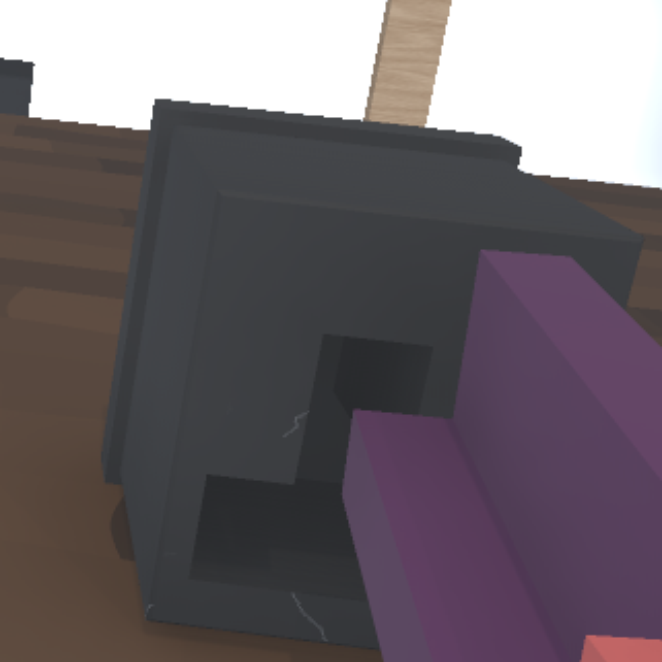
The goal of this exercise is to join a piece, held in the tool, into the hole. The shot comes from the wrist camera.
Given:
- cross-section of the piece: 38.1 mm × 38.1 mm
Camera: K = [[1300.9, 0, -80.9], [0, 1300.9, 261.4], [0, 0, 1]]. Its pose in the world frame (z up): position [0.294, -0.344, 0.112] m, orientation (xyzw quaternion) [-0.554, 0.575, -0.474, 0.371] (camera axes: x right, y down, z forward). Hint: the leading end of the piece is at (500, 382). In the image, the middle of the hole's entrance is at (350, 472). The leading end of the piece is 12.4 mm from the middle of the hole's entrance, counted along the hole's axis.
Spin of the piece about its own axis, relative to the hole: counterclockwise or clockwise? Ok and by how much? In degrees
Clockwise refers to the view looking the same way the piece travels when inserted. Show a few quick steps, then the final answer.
Across its leading end, its midline runs from (366, 369) to (638, 395)
Matched to the hole, that would run from (367, 361) to (636, 403)
So it's rolled about 4° counterclockwise
So: counterclockwise, 4°
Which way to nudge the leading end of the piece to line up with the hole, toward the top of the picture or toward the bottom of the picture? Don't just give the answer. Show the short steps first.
Leading end at (500, 382), hole at (350, 472)
Gap along the axis ≈ 12.4 mm
Pushed straight in, it lands at (470, 352)
Its miss has a component of 123.5 px toward the top of the picture
Scale that way ≈ 6.23 px/mm
Offset = 123.5 / 6.23 = 19.8 mm
So: down
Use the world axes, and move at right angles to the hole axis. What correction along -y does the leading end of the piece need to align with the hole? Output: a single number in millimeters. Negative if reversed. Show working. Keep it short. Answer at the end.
Move right ≈ -15.6 mm, along [-0.18, -0.98, 0.10]
Move toward the bottom of the picture ≈ 19.8 mm, along [-0.02, -0.10, -1.00]
y: -15.6 × -0.98 + 19.8 × -0.1 = 13.3 mm
So: -13.3
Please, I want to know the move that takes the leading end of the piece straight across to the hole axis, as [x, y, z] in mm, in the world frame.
[2.5, 13.3, -21.2]
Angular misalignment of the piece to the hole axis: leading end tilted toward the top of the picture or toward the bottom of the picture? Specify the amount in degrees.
up, 1°
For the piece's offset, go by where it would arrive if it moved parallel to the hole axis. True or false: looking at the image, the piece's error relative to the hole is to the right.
True
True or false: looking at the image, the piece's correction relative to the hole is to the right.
False
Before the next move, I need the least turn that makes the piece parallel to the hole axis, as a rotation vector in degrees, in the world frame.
[0, 2, 7]
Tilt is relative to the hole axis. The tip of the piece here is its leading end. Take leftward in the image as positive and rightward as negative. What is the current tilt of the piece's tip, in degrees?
-7°
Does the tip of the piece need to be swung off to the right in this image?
No.
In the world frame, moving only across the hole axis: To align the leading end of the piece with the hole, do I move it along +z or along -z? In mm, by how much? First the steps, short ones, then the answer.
Move right ≈ -15.6 mm, along [-0.18, -0.98, 0.10]
Move toward the bottom of the picture ≈ 19.8 mm, along [-0.02, -0.10, -1.00]
z: -15.6 × 0.1 + 19.8 × -1.0 = -21.4 mm
So: -z, 21.4 mm
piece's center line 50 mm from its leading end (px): (611, 561)
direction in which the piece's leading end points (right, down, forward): [0.19, -0.28, 0.94]
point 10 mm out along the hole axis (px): (367, 501)
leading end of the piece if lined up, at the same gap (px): (371, 508)
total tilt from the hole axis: 7°
